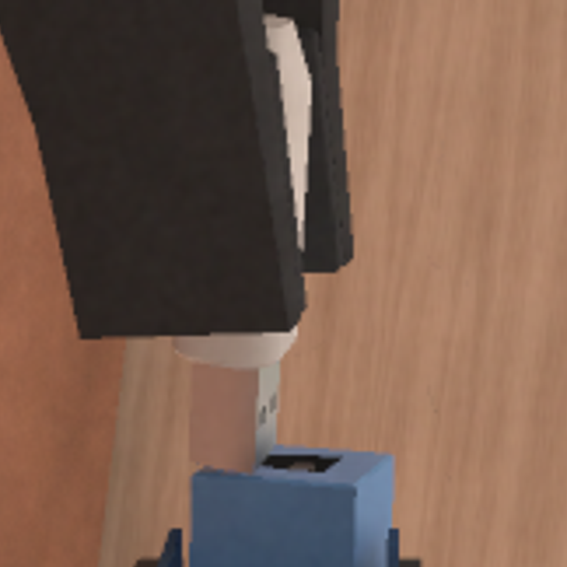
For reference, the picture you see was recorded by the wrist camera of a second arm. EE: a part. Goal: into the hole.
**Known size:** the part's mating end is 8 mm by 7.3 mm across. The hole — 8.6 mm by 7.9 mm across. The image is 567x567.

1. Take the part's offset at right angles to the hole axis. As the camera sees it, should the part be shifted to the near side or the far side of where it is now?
the far side
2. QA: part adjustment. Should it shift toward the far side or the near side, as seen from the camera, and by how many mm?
Far side, 5 mm
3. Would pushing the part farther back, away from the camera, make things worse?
No
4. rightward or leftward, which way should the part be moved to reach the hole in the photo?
rightward
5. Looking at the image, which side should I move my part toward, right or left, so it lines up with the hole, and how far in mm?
Right, 7 mm
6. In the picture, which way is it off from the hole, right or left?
left
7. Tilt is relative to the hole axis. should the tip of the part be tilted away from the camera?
no
